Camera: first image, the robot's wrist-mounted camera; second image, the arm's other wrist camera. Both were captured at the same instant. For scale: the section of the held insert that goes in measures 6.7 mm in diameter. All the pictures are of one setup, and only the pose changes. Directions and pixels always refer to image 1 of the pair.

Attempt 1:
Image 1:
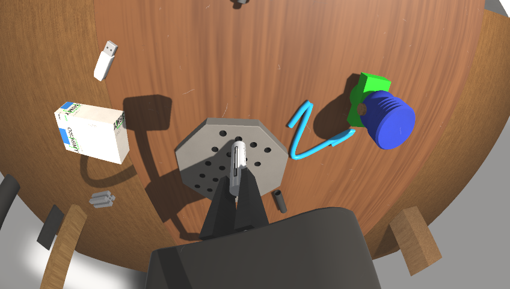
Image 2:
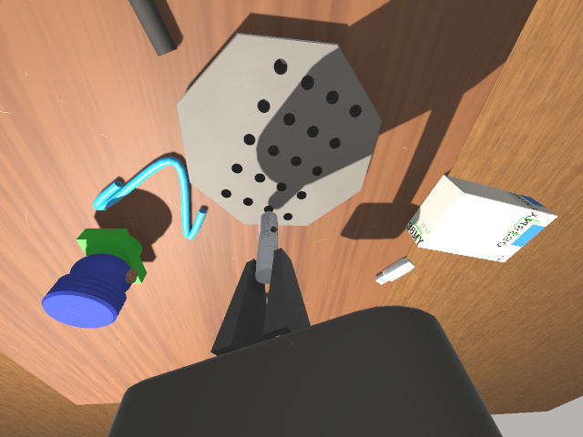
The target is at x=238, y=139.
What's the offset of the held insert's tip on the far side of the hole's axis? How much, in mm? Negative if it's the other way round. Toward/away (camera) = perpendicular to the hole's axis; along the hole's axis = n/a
0.0

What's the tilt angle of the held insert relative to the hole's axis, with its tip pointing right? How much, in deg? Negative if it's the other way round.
0

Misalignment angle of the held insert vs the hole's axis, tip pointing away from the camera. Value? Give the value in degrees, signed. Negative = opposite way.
0
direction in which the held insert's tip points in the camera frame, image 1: [-0.06, -0.62, 0.78]

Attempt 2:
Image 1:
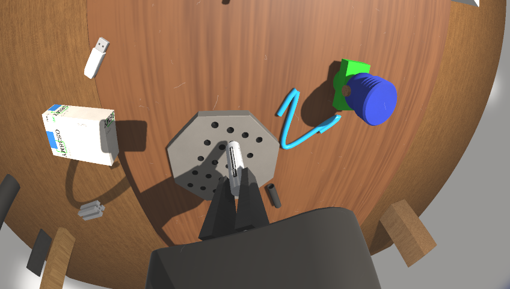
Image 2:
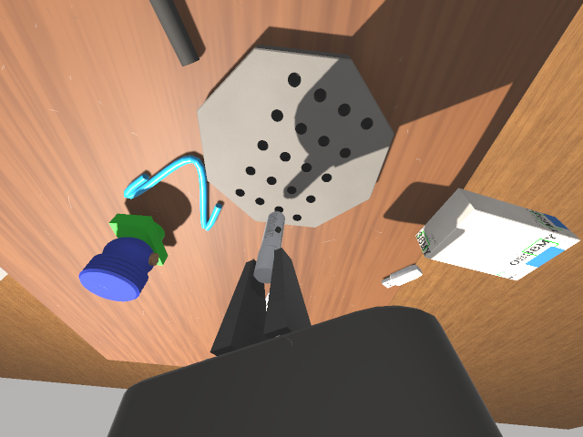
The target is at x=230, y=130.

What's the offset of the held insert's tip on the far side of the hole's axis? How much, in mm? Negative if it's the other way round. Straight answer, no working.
+7.2

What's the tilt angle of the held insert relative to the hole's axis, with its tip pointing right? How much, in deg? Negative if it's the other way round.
0

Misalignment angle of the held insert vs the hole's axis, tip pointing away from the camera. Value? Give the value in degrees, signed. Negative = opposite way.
-4
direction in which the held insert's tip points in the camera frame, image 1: [-0.19, -0.62, 0.76]

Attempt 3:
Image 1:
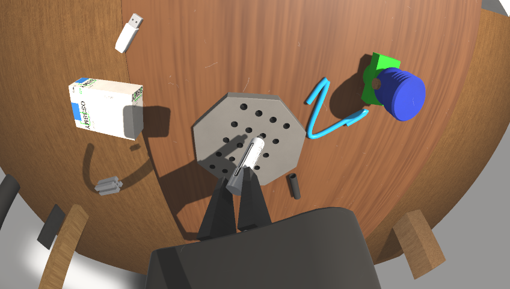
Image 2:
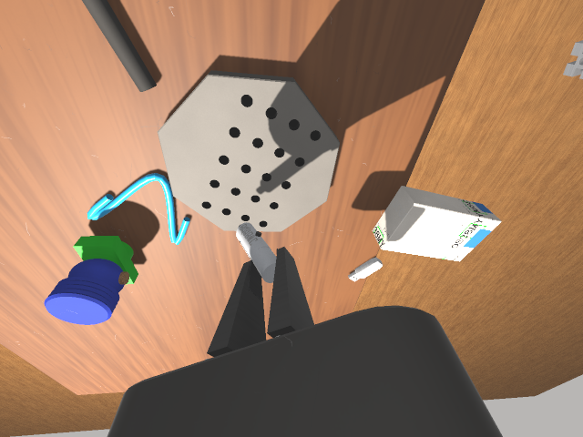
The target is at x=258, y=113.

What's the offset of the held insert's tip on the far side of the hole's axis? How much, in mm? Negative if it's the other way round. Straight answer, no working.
+12.6

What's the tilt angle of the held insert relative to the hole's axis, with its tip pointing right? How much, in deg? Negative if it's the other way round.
+25

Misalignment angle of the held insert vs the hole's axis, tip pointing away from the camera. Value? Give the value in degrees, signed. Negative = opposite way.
-9
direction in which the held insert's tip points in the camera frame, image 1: [0.35, -0.70, 0.62]
